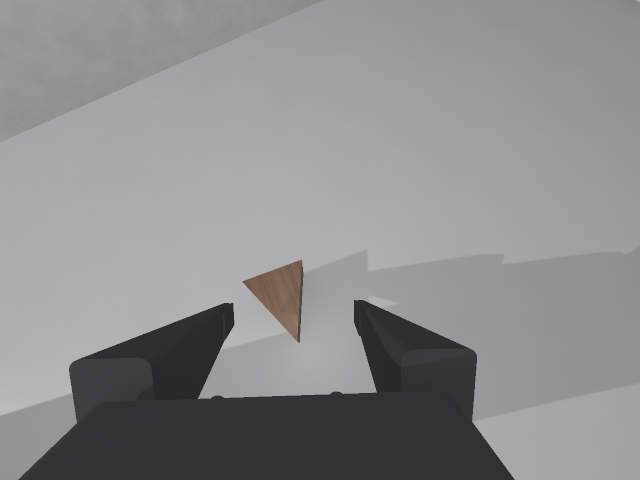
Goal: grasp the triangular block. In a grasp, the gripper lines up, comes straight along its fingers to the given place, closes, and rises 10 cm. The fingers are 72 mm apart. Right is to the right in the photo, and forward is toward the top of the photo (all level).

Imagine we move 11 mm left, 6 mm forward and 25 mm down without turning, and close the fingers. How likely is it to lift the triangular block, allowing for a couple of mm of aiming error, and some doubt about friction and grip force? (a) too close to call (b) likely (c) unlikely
a
